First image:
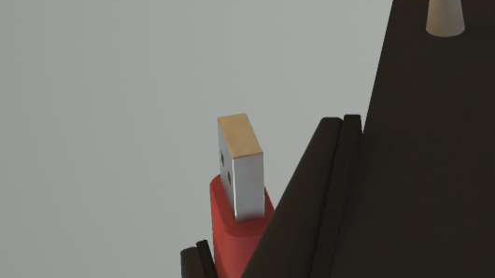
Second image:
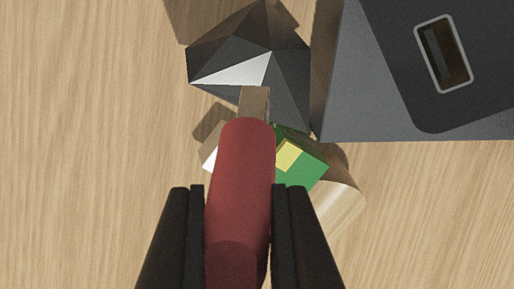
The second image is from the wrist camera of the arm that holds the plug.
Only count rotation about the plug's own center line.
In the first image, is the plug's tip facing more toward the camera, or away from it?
Toward
